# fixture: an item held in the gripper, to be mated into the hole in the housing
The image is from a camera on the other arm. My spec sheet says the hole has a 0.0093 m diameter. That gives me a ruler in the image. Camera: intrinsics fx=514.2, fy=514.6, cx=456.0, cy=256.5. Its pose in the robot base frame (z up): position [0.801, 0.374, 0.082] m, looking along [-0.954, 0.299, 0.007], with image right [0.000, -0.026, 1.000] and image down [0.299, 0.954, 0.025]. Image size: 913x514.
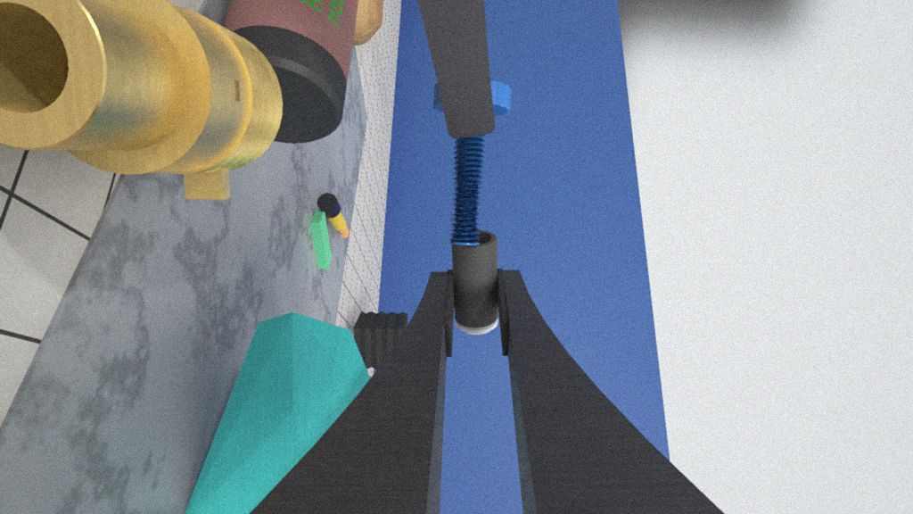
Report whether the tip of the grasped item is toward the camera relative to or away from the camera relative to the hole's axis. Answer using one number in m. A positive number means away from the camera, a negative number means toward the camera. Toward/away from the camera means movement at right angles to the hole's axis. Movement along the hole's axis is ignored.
-0.0073
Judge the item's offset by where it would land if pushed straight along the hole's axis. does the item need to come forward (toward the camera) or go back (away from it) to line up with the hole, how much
back, 7.3 mm
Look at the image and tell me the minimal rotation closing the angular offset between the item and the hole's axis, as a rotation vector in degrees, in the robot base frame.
[5, -1, 19]
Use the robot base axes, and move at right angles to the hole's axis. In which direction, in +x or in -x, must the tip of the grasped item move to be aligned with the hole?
-x
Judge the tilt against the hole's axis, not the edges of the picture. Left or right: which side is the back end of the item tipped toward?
Right
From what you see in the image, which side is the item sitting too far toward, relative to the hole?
The left
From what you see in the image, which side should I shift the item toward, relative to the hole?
The right
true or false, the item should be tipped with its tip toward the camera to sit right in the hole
false
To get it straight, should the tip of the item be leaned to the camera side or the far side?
Lean it 19° to the far side.
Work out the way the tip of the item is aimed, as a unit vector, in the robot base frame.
[0.20, 0.98, -0.03]
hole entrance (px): (474, 237)
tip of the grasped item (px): (464, 244)
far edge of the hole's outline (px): (474, 231)
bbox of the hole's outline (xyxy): [457, 231, 491, 244]
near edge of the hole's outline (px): (474, 244)
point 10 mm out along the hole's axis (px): (473, 202)
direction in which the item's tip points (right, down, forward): [-0.05, 0.99, 0.10]
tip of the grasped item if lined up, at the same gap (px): (474, 233)
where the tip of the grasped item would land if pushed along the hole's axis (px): (464, 249)
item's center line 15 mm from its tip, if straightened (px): (462, 187)
